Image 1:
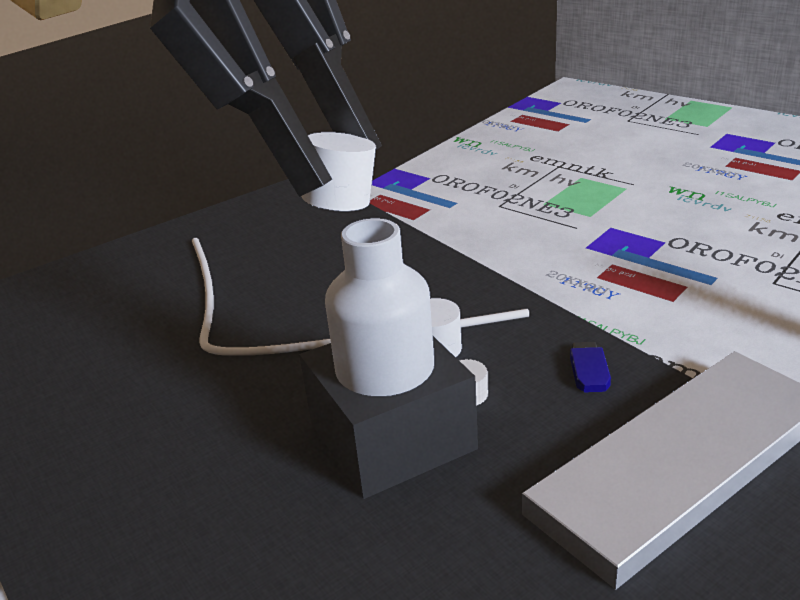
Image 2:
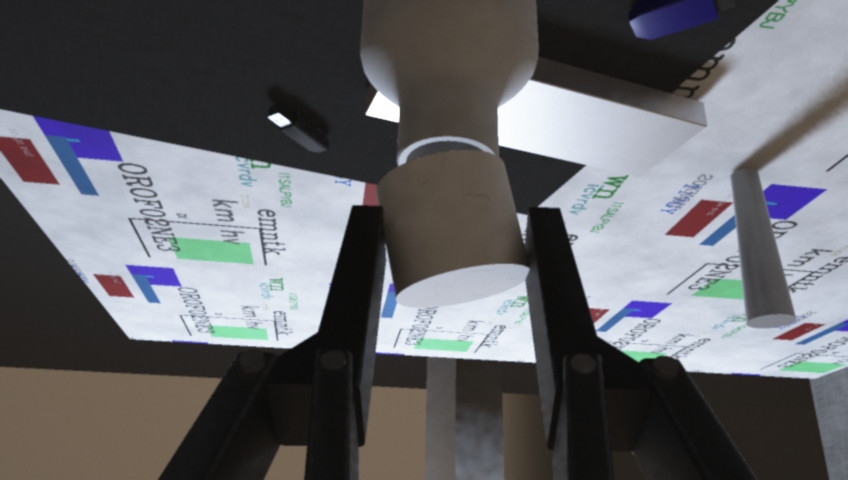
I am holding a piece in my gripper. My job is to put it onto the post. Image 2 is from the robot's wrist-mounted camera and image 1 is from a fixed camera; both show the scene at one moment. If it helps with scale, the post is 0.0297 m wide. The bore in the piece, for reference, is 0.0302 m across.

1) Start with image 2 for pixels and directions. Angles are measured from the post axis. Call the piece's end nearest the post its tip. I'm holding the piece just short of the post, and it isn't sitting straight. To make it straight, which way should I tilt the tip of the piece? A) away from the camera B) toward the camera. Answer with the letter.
A

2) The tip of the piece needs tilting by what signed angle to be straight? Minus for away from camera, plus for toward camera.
-6°

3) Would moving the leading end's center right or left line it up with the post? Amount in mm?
right, 2 mm

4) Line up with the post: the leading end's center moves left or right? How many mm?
right, 2 mm

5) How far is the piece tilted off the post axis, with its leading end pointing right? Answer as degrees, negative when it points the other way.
-12

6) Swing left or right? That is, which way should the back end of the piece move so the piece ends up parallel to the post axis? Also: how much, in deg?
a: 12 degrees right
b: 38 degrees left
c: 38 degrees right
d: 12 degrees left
d

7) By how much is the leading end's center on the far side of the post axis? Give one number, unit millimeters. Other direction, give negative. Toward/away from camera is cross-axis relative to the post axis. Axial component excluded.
-18

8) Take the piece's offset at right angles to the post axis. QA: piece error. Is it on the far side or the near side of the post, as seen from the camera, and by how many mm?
Near side, 18 mm

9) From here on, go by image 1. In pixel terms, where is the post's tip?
x=370, y=231

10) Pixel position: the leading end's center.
x=335, y=199

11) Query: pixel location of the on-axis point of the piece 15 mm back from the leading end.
x=338, y=170

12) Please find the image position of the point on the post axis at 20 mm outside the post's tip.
x=366, y=195

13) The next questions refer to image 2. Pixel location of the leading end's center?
x=440, y=179

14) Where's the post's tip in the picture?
x=448, y=163

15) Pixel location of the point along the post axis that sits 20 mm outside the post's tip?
x=447, y=225

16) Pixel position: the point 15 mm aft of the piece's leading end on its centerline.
x=452, y=233

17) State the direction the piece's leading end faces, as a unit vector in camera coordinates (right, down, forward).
[-0.19, -0.93, 0.31]

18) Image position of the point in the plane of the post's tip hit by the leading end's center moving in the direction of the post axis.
x=441, y=129

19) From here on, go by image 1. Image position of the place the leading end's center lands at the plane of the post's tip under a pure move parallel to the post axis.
x=339, y=226
